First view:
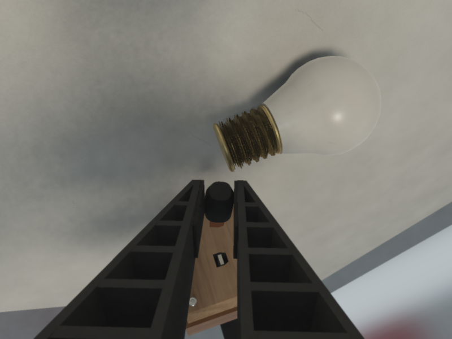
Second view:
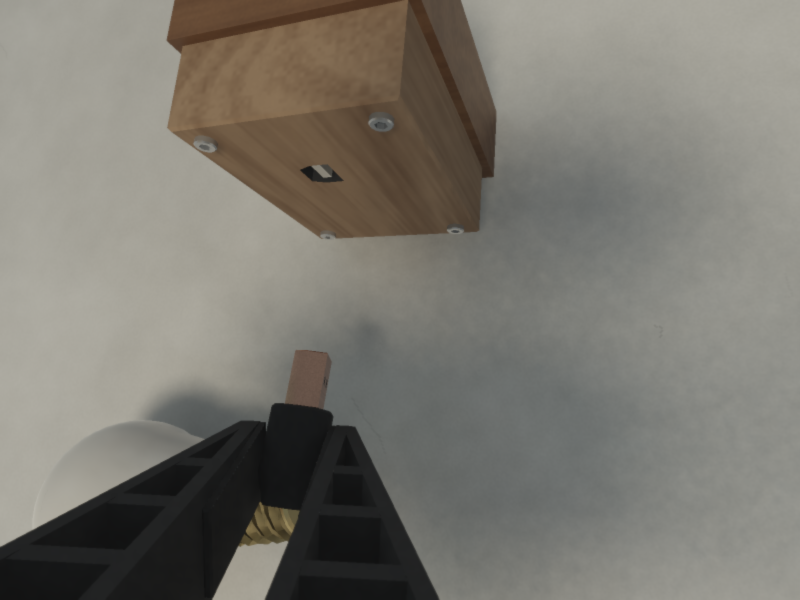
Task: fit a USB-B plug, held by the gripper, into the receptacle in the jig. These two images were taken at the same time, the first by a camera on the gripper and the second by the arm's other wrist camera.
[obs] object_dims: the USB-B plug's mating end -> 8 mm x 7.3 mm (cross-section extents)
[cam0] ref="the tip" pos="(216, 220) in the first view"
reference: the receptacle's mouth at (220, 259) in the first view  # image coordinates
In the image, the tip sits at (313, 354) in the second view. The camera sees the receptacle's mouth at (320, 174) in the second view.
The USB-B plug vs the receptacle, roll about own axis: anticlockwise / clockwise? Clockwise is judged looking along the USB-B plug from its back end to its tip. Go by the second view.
clockwise
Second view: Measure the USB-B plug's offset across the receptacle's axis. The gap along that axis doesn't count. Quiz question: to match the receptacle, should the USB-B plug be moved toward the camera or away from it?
Toward it
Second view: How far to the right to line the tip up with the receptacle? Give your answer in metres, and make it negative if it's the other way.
-0.0031
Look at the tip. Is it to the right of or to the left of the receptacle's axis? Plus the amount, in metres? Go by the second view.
right, 0.0031 m
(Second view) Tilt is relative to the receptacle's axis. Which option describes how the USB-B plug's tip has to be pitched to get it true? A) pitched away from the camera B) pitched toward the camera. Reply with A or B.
B
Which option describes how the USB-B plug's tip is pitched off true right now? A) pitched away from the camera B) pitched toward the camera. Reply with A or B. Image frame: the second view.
A
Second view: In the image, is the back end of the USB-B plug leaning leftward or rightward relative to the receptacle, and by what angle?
Leftward, 4°
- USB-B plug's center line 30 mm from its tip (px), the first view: (220, 192)
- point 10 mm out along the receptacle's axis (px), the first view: (221, 252)
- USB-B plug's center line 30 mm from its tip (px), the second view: (286, 497)
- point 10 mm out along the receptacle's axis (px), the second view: (316, 214)
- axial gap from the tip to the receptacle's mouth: 0.0412 m
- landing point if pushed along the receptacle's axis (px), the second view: (333, 182)
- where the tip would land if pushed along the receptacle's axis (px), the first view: (217, 252)
